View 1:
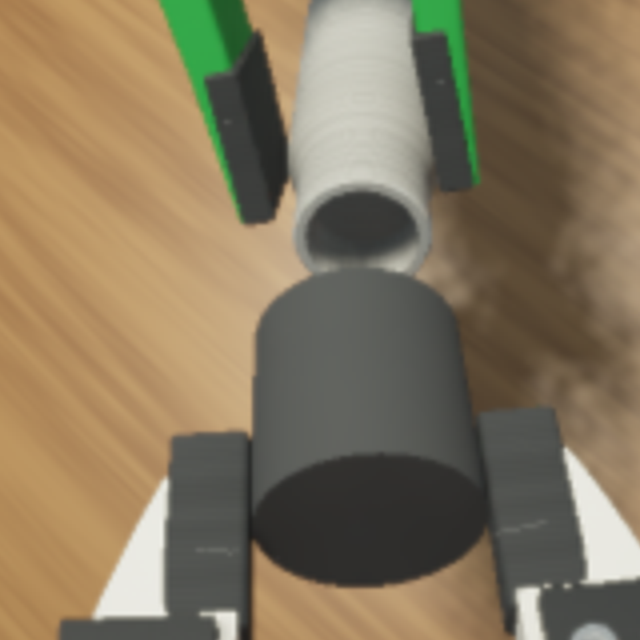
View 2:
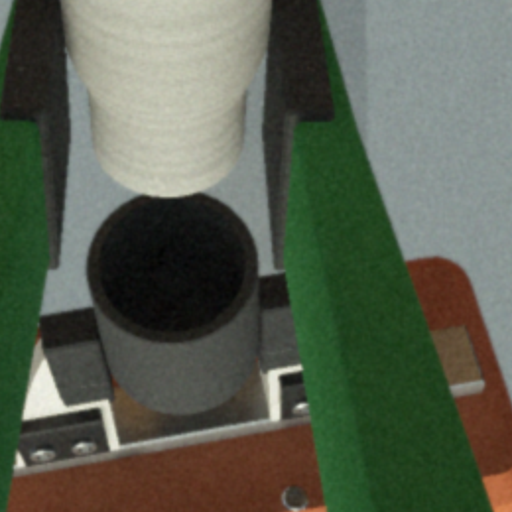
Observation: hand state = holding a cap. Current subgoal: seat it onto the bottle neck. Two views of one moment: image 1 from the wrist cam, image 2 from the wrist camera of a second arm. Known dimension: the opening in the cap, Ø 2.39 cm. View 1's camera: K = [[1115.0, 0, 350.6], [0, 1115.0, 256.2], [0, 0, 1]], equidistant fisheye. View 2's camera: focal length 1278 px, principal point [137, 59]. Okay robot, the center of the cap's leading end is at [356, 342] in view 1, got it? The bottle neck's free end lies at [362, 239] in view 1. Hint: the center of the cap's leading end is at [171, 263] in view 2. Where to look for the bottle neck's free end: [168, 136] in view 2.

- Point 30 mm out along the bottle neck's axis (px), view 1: [358, 364]
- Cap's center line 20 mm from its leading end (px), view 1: [365, 457]
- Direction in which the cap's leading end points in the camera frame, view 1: [-0.05, -0.66, 0.75]
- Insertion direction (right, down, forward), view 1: [0.02, -0.59, 0.81]
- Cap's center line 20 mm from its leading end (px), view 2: [178, 314]
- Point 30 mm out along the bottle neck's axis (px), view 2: [169, 251]
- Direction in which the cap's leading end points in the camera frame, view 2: [-0.08, -0.58, -0.81]
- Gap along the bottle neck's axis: 29 mm
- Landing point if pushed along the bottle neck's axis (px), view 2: [170, 153]
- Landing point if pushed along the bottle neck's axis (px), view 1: [360, 223]

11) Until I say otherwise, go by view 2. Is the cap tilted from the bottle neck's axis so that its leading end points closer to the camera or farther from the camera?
Closer

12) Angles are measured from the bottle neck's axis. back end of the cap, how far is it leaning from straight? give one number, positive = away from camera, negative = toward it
+6°

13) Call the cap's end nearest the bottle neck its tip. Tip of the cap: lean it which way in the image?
Right

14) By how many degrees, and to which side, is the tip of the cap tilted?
3° to the left

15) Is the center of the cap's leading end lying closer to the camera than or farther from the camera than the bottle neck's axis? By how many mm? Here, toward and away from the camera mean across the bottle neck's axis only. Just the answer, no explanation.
3 mm closer

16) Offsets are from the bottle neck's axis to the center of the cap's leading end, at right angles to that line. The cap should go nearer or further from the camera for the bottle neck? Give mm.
Further, 3 mm.

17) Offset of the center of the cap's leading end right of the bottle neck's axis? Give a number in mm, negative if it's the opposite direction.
0
